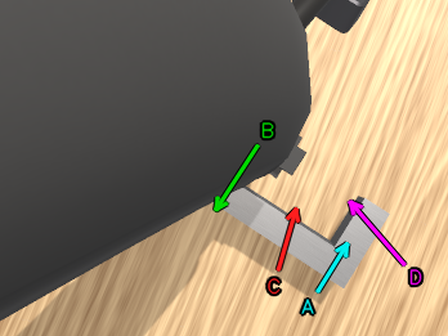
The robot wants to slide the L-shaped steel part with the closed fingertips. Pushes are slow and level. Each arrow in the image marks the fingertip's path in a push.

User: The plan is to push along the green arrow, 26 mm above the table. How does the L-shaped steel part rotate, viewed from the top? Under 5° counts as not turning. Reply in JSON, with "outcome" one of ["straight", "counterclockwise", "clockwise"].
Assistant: {"outcome": "counterclockwise"}
